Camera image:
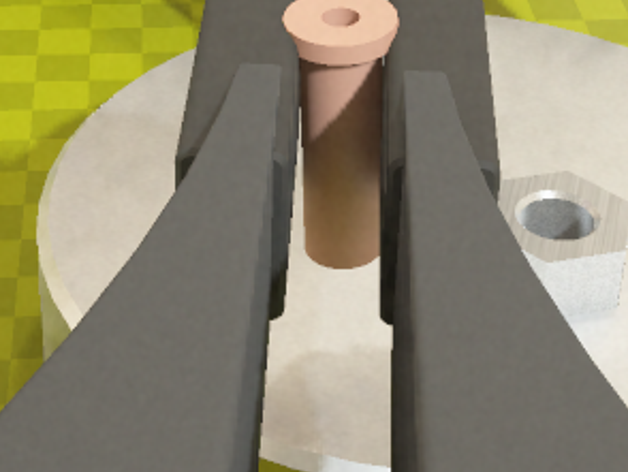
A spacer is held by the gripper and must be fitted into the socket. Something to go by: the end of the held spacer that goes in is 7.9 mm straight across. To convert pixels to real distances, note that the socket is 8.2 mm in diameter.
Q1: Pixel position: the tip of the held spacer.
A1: (343, 245)

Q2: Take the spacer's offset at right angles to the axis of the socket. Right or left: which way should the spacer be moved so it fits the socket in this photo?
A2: right

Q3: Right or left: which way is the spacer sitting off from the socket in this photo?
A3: left

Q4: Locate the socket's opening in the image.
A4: (557, 215)

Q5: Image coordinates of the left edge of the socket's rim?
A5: (520, 211)

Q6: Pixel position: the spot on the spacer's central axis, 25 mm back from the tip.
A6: (340, 29)

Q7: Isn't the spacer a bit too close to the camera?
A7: Yes

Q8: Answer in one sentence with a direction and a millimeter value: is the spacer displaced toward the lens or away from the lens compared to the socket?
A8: It is displaced 18 mm toward the lens.

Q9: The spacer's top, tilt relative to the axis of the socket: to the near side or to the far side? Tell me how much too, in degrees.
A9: Near side, 1°

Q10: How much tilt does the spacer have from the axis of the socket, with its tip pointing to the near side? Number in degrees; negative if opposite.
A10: -1
